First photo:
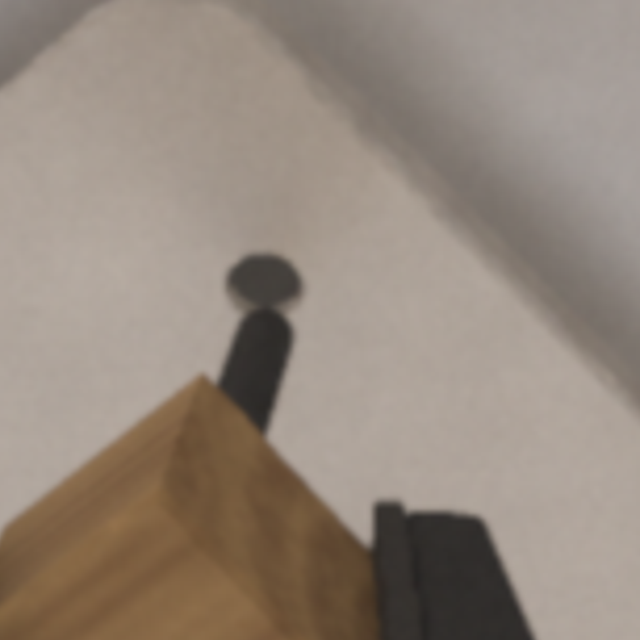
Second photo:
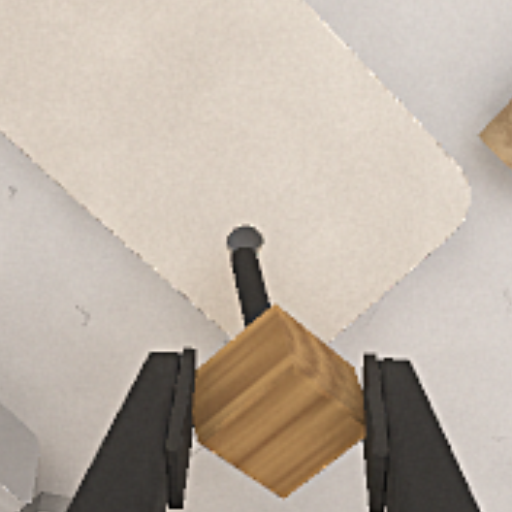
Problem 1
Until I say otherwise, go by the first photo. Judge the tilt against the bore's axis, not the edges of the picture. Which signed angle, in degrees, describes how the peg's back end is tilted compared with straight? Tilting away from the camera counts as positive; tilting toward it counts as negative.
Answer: -8°
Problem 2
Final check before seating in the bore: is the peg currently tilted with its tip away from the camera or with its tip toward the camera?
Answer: It is tilted with its tip 8° away from the camera.
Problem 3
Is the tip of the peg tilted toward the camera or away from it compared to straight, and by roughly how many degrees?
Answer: Away from the camera, 8°
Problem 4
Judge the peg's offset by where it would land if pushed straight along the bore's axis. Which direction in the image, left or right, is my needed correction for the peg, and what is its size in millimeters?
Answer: Left, 0.6 mm
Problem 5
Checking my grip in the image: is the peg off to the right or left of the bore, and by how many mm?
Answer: Right, 0.6 mm
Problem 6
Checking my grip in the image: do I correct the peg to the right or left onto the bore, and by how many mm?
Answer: Left, 0.6 mm
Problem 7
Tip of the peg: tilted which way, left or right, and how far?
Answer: 4° to the right
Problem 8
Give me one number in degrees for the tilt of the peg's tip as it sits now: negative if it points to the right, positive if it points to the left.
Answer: -4°
